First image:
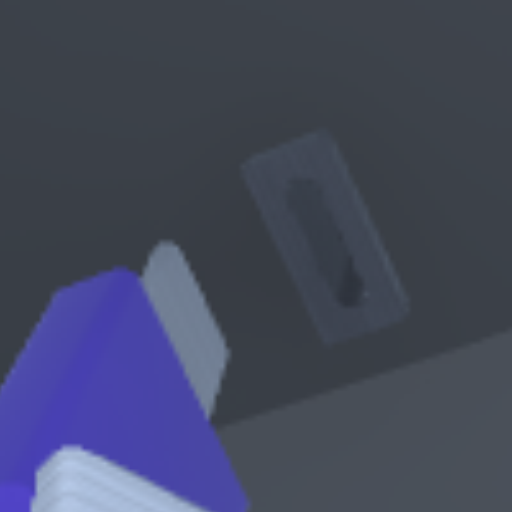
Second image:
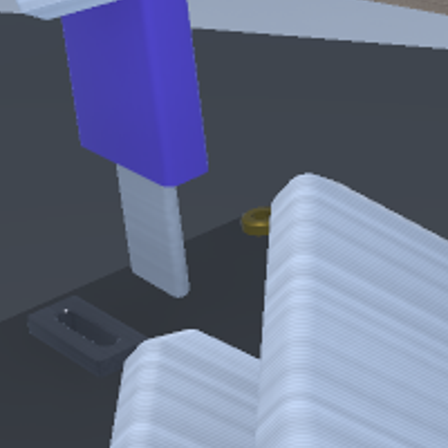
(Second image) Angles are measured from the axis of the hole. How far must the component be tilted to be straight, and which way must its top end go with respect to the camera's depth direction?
2 degrees, top end away from the camera

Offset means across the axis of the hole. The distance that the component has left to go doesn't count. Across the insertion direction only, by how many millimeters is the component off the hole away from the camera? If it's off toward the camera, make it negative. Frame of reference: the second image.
+7.0 mm

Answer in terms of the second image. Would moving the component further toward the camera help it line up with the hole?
Yes

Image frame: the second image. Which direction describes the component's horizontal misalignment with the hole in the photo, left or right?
Right

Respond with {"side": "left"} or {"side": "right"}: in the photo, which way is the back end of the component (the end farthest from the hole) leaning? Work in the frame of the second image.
{"side": "left"}

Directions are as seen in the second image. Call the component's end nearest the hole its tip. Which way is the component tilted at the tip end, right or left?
Right

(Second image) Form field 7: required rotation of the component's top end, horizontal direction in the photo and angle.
Right, 2°
